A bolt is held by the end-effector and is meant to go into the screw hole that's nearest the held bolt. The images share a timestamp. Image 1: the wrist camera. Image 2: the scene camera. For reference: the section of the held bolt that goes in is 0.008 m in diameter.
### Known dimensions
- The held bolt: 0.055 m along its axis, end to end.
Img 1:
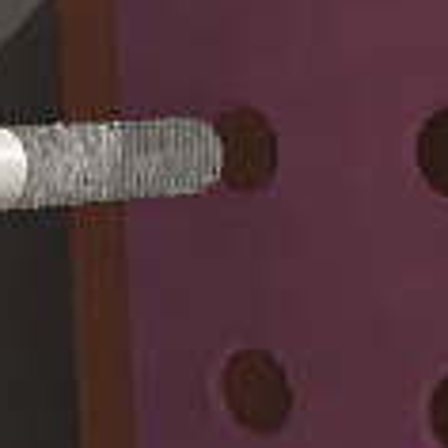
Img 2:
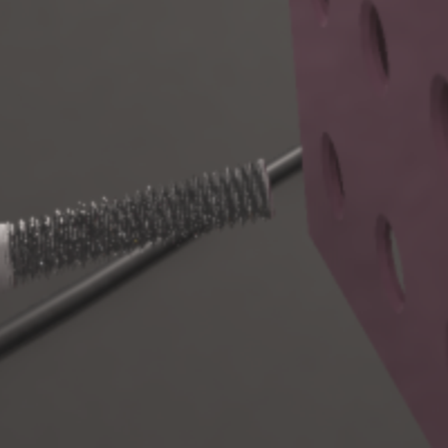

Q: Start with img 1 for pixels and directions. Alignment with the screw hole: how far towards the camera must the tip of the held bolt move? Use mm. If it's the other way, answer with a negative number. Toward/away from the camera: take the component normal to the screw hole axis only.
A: -0.4
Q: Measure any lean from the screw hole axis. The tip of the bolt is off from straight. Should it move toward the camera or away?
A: away
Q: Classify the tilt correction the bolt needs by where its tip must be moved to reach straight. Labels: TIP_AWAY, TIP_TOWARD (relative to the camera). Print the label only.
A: TIP_AWAY
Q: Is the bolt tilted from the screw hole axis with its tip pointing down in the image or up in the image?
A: Down
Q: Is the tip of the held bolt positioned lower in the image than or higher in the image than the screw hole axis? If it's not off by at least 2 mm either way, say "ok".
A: ok
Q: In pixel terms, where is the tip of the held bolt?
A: (195, 155)
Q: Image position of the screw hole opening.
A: (236, 149)
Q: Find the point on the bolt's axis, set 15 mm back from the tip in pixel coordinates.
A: (99, 161)
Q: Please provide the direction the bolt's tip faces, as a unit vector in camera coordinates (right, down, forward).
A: [0.69, 0.04, 0.73]
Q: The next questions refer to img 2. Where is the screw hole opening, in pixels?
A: (332, 175)
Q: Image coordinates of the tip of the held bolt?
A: (268, 188)
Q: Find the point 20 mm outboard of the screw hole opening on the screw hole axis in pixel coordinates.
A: (165, 216)
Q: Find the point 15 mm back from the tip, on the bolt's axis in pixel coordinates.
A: (139, 222)
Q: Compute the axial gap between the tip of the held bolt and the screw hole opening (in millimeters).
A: 7.9
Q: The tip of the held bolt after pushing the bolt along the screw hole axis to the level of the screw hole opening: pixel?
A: (331, 172)
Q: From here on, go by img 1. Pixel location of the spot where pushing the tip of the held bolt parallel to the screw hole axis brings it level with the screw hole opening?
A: (239, 148)
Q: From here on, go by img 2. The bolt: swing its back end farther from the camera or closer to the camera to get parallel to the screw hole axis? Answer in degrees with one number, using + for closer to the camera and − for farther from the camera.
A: +4
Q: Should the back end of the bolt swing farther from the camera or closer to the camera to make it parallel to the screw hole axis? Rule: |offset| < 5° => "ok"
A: ok
